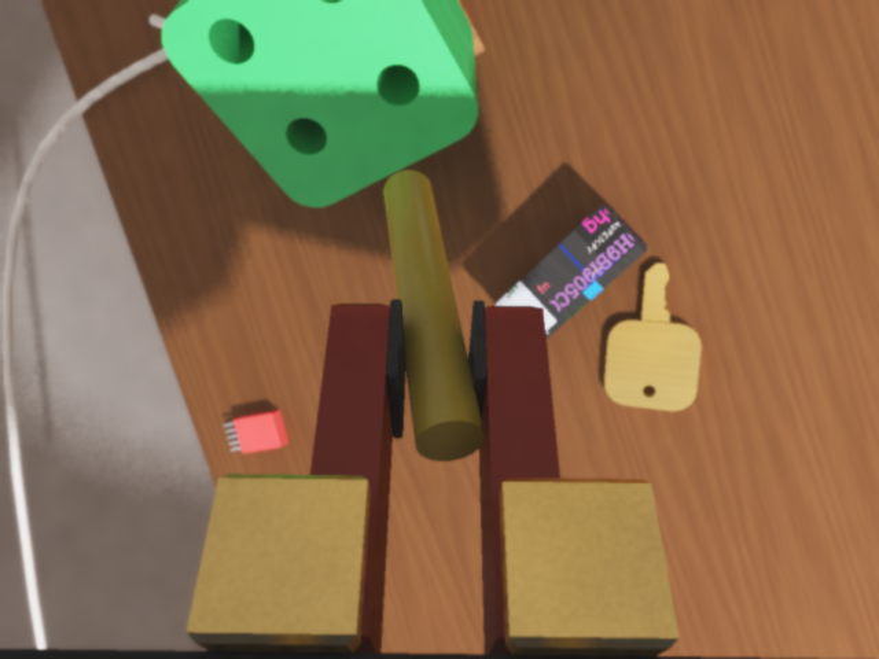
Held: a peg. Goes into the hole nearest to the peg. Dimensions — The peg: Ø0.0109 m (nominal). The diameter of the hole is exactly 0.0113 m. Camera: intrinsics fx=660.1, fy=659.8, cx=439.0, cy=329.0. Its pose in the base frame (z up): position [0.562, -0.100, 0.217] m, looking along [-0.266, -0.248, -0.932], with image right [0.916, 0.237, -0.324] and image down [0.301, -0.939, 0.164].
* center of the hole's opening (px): (398, 85)
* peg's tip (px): (407, 190)
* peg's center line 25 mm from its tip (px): (419, 261)
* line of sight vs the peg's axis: 34°
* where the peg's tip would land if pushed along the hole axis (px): (413, 110)
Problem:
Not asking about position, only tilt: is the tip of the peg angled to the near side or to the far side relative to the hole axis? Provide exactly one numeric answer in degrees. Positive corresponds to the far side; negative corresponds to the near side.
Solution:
1
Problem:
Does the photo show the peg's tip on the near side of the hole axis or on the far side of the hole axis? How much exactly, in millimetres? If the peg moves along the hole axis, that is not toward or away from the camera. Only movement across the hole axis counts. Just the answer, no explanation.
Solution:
6.3 mm to the far side
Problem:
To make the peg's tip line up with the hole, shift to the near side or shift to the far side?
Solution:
near side
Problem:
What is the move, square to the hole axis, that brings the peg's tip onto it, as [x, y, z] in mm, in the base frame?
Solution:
[-3.6, 4.8, 5.0]
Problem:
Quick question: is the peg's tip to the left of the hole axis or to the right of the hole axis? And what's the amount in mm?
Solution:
4.5 mm right
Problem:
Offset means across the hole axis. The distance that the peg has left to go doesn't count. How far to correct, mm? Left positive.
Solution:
4.5 mm
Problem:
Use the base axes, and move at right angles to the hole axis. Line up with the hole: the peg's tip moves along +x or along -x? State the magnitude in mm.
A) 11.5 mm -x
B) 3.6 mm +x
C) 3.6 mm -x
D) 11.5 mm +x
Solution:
C
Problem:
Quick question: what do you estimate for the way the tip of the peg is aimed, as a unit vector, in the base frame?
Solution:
[-0.52, 0.47, -0.72]
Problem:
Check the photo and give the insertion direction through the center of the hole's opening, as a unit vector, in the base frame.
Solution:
[-0.39, 0.51, -0.77]
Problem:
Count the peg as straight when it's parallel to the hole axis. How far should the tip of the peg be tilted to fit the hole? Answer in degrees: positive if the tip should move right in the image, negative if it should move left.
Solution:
+8°
